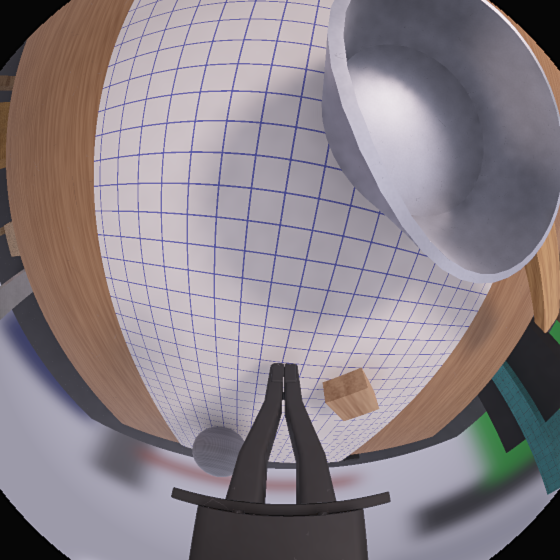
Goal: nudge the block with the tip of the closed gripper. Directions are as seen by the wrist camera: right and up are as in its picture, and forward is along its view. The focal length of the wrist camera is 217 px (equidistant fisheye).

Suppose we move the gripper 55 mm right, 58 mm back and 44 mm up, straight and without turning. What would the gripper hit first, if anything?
Nothing

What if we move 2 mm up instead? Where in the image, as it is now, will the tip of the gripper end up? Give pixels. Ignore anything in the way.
(283, 371)
